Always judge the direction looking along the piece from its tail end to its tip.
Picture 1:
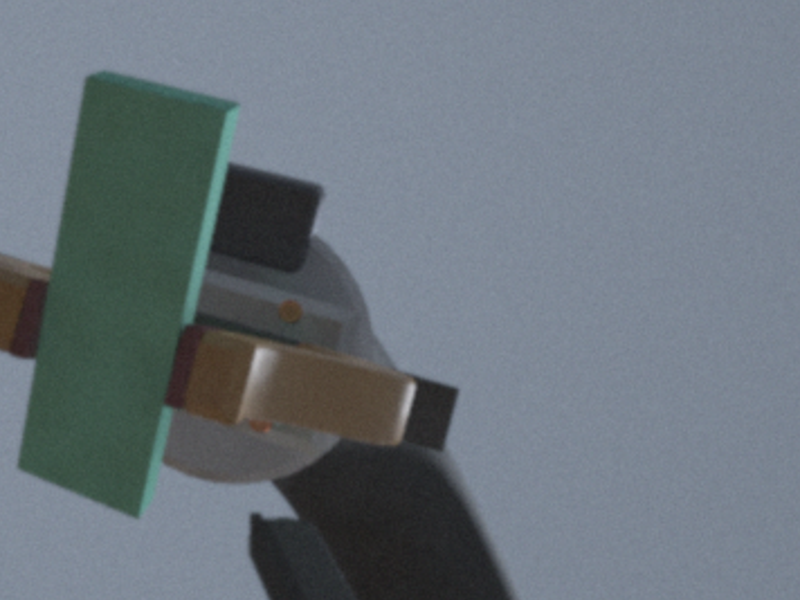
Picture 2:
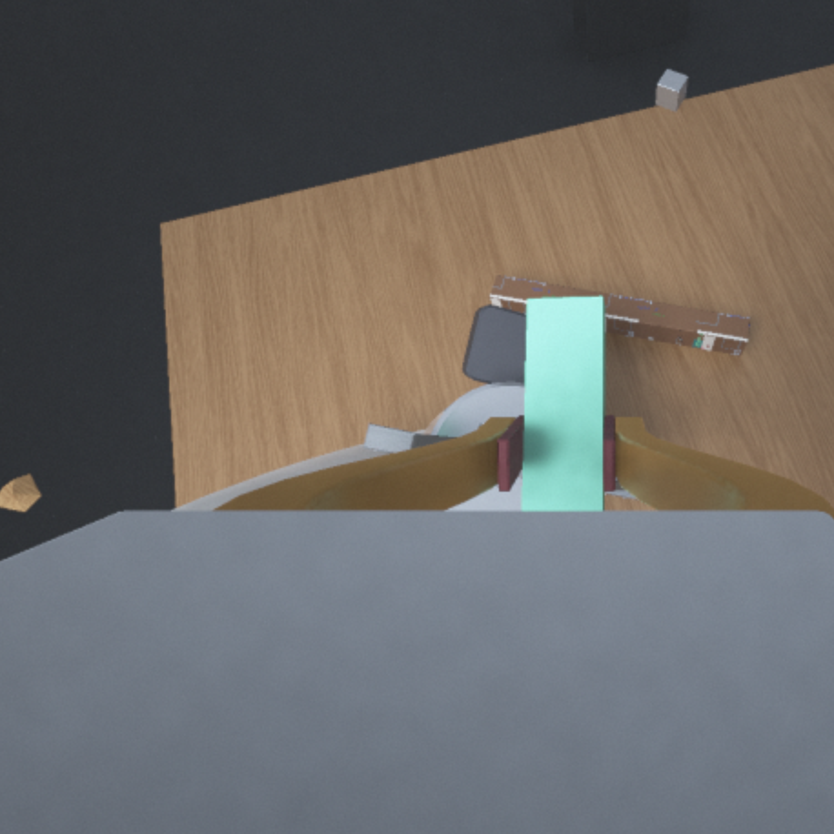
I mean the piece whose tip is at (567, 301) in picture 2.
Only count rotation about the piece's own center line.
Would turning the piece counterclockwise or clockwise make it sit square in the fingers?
Clockwise
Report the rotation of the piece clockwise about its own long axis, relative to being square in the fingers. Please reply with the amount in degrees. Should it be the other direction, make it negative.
-4.6
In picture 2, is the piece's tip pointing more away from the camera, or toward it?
Away
